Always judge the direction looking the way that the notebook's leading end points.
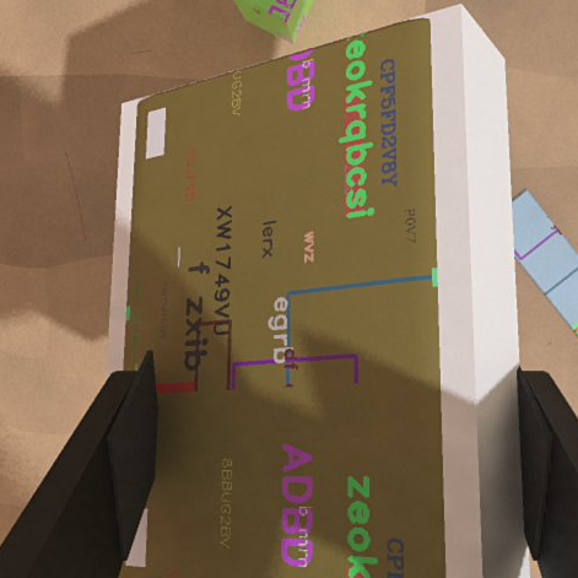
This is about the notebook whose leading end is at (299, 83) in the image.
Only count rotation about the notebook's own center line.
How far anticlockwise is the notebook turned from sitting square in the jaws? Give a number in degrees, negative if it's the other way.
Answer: 30
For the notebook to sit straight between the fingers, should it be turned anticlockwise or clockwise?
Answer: Clockwise
